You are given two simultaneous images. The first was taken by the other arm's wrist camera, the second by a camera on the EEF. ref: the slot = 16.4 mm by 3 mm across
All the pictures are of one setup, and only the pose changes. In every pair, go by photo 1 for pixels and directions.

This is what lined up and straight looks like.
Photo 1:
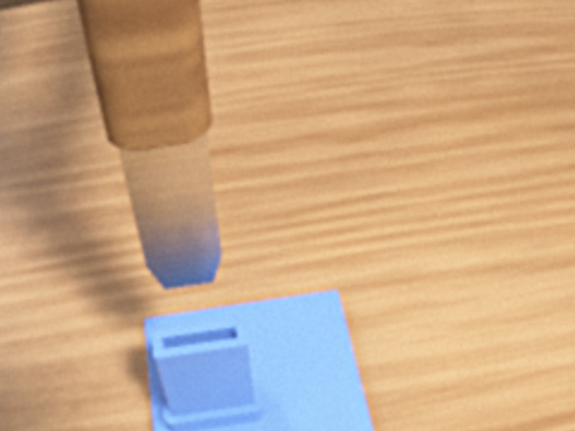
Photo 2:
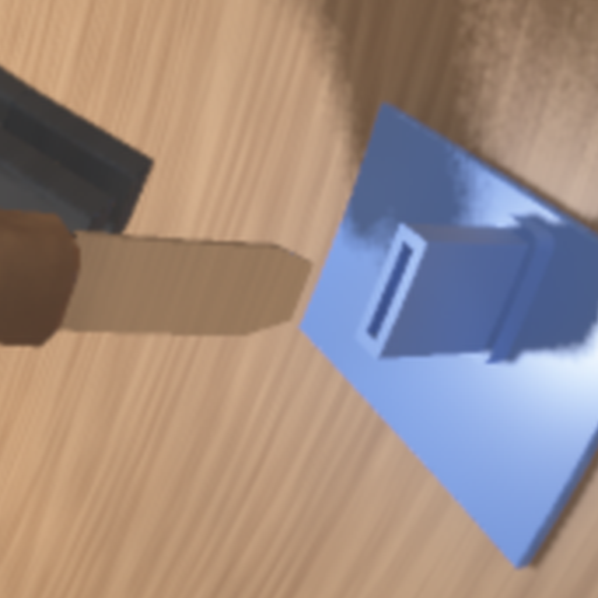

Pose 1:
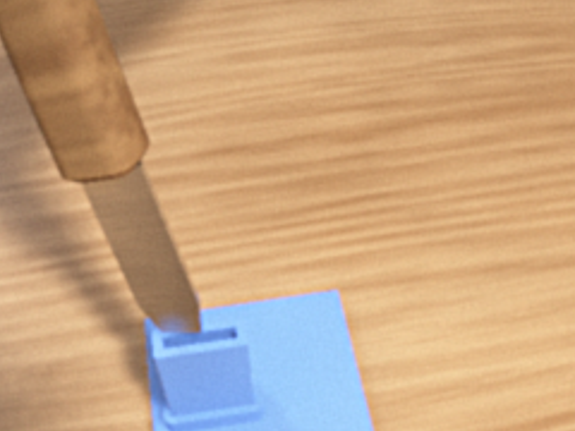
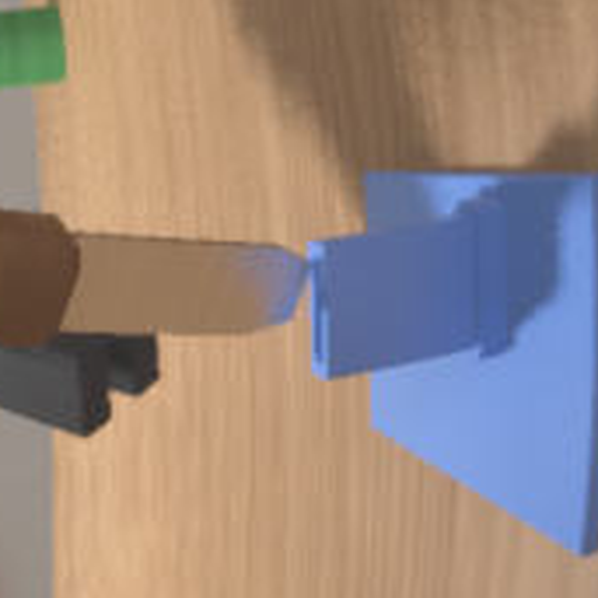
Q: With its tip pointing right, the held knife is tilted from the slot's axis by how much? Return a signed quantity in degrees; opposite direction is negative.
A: 10
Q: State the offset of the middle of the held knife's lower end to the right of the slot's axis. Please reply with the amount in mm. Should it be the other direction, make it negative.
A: -3.4
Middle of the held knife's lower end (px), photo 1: (182, 331)

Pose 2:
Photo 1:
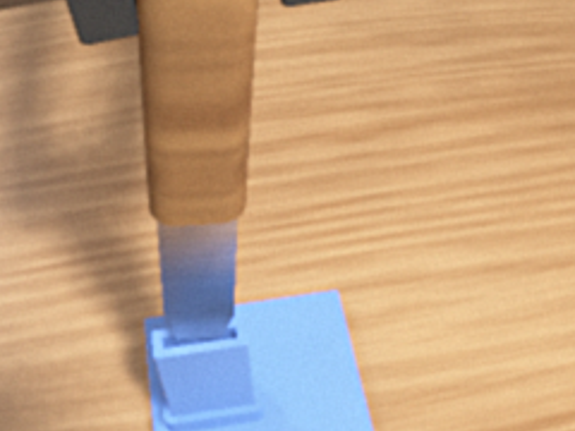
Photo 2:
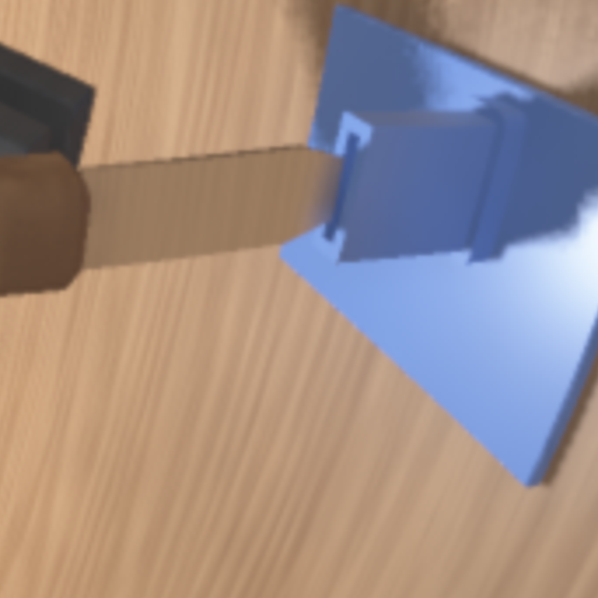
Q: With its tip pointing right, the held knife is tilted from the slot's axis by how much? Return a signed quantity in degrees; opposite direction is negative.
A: -6
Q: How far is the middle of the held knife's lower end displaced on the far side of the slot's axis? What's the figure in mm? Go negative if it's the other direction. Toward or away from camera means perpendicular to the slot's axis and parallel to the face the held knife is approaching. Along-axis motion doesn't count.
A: -0.2
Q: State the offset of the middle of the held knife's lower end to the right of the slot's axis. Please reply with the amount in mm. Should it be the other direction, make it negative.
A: 0.1
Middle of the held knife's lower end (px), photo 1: (199, 336)

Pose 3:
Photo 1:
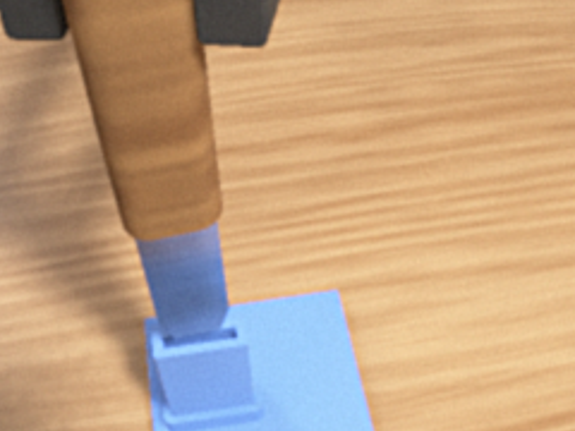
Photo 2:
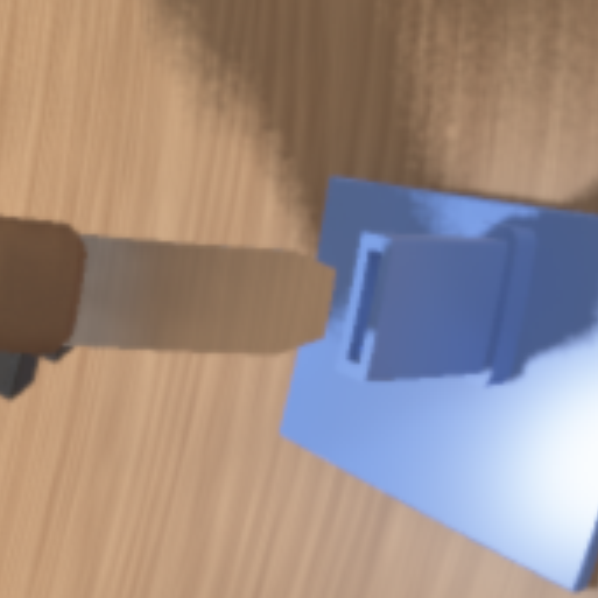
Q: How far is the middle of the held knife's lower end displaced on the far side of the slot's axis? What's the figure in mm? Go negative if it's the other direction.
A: -2.2
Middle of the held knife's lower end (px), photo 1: (197, 332)
